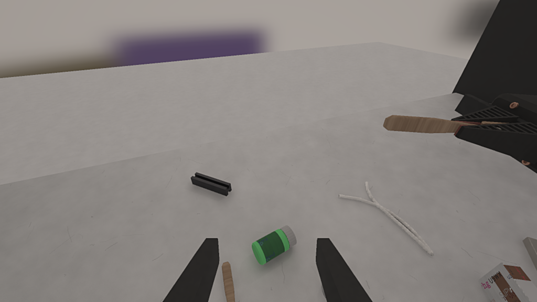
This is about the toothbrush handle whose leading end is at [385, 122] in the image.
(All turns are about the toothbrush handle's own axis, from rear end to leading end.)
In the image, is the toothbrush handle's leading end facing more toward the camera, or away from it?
Toward
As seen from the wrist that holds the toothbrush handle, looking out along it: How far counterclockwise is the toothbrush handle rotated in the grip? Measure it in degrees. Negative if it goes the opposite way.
-8
